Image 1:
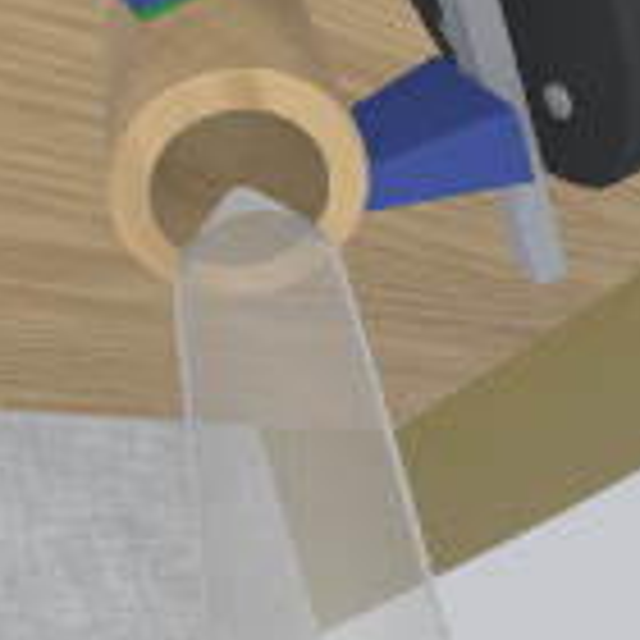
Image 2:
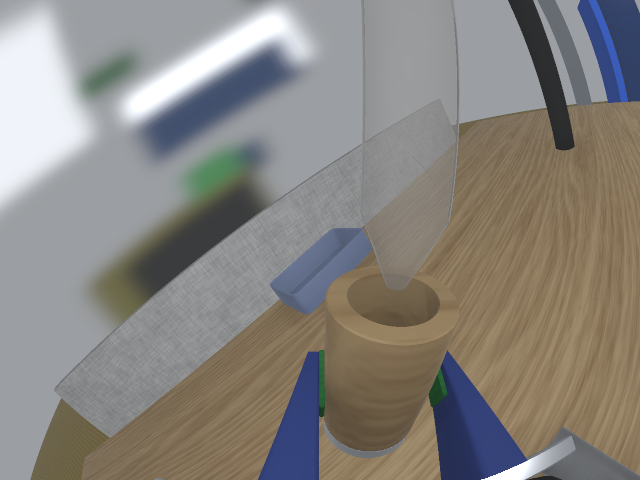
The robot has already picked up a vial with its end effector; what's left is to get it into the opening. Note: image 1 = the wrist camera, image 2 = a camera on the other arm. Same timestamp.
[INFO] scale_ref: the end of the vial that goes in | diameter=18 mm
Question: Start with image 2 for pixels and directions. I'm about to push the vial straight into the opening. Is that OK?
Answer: Yes. It's lined up and straight, so push it straight in.

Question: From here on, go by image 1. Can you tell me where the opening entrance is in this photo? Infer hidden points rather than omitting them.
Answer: [240, 190]

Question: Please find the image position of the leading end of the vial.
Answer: [242, 203]

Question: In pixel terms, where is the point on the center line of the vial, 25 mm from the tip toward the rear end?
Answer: [269, 335]

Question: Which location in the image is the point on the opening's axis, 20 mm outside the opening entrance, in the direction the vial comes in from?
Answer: [260, 288]

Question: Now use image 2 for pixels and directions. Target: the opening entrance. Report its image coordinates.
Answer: [394, 296]

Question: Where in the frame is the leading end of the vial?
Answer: [395, 285]

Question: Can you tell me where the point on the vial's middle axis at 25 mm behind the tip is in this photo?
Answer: [408, 169]

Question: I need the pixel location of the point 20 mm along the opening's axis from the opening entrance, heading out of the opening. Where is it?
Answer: [405, 209]

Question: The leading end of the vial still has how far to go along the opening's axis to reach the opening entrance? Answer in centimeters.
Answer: 0.30 cm

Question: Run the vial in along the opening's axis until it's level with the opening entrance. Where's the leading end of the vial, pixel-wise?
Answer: [394, 296]

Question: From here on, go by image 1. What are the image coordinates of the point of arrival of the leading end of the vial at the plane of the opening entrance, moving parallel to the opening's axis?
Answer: [240, 190]
